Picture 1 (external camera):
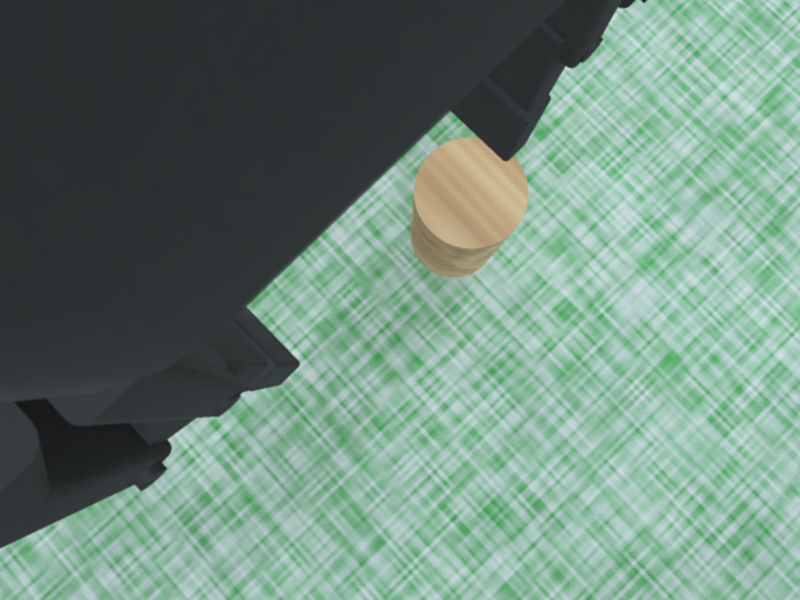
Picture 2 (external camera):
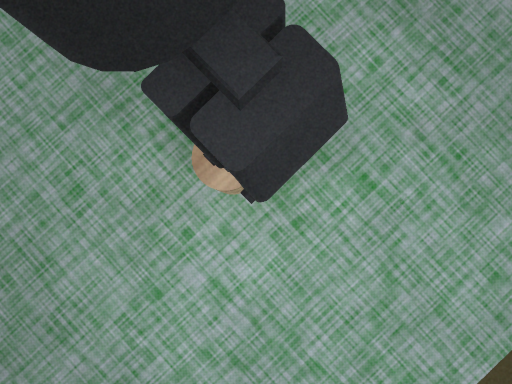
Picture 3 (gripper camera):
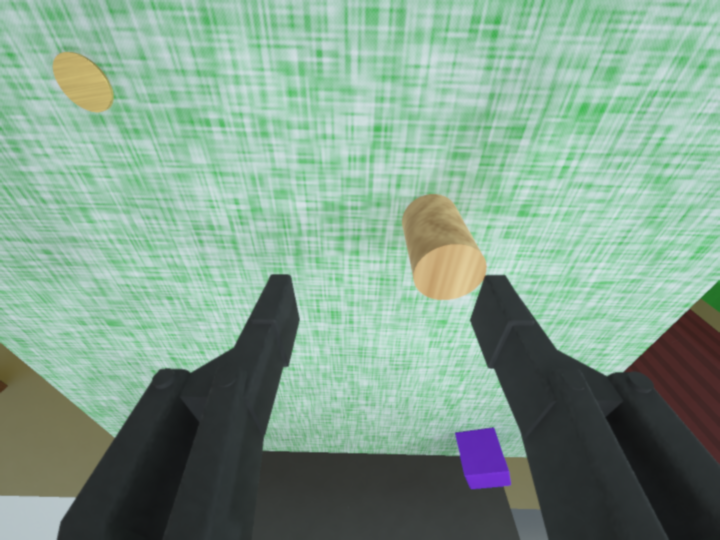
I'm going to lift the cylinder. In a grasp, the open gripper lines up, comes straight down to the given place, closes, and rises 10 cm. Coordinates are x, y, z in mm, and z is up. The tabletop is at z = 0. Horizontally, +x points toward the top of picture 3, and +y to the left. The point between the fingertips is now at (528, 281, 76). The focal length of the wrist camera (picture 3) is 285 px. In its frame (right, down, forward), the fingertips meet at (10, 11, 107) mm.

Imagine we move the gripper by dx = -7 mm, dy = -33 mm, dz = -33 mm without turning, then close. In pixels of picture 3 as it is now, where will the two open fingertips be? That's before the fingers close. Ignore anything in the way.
(379, 262) and (520, 262)

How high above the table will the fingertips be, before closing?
43 mm

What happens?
It's held firmly, and lifts cleanly.
